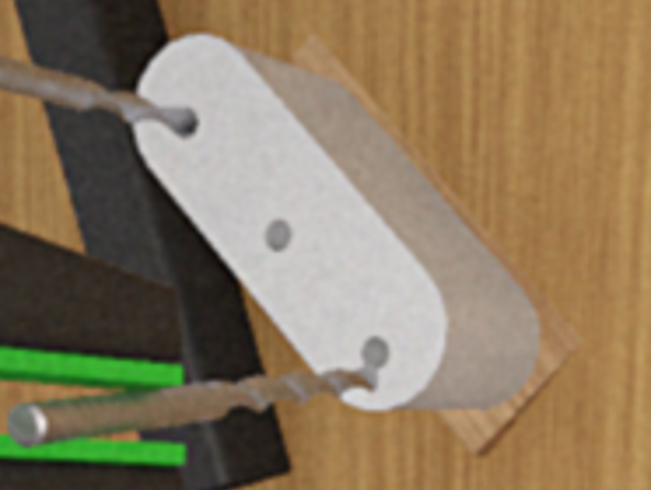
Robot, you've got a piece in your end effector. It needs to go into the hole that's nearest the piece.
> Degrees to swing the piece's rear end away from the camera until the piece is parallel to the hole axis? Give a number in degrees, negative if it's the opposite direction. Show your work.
If it were straight, the piece would be seen about 31° from end-on
It's seen about 25° from end-on
Its rear end leans 31 - 25 = 6° closer to the camera, so its leading end points farther from the camera
=> 6

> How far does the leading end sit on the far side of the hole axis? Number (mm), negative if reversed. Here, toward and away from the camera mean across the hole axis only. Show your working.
Leading end at (372, 379), hole at (375, 353)
Gap along the axis ≈ 2.9 mm
Pushed straight in, it lands at (386, 379)
Its miss has a component of 12.5 px closer to the camera
Scale that way ≈ 7.78 px/mm
Offset = 12.5 / 7.78 = 1.6 mm
=> -1.6

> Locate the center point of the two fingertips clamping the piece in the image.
(165, 418)

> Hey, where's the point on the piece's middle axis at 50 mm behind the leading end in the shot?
(102, 415)

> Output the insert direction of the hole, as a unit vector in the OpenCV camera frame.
[0.40, -0.03, 0.92]

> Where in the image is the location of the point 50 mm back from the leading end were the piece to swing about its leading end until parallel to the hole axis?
(43, 364)
